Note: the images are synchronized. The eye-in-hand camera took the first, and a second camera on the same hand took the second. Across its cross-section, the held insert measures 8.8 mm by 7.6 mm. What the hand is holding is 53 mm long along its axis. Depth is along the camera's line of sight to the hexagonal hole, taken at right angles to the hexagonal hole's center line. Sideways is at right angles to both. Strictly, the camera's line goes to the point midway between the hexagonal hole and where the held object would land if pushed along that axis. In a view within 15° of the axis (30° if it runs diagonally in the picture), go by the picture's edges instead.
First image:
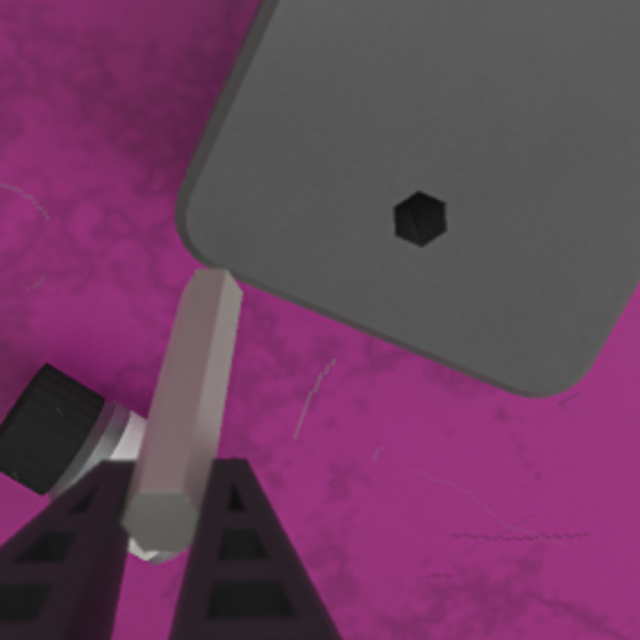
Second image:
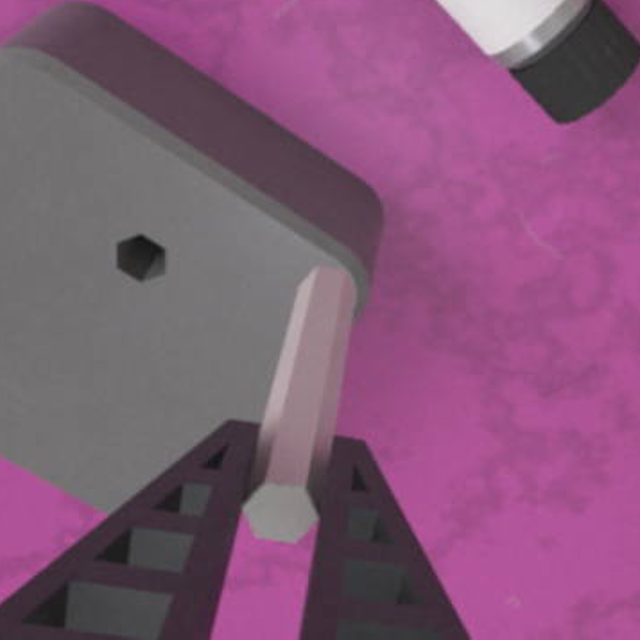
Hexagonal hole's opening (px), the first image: [420, 219]
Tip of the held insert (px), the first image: [212, 292]
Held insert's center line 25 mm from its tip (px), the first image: [193, 380]
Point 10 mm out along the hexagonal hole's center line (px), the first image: [427, 240]
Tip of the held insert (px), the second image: [328, 289]
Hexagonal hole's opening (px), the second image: [141, 258]
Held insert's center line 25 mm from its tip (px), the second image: [309, 375]
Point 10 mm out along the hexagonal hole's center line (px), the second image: [121, 290]
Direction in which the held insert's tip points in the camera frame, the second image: [-0.03, -0.34, 0.94]
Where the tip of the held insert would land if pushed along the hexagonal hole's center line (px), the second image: [337, 256]
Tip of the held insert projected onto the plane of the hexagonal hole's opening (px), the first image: [216, 267]
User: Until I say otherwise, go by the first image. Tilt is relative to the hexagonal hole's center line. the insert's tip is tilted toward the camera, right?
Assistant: yes
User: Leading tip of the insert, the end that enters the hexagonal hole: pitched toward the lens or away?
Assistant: Toward the lens
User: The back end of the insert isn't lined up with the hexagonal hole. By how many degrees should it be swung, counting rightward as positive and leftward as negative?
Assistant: +2°
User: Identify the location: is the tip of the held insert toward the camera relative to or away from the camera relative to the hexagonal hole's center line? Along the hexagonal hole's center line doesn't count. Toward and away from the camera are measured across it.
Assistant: Away
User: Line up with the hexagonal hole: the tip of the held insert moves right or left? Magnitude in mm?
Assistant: 31.9 mm right
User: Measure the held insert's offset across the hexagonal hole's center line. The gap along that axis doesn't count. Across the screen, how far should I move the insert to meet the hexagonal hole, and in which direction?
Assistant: 31.9 mm to the right
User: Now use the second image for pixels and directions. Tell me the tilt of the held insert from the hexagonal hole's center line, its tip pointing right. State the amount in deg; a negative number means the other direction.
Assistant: -1
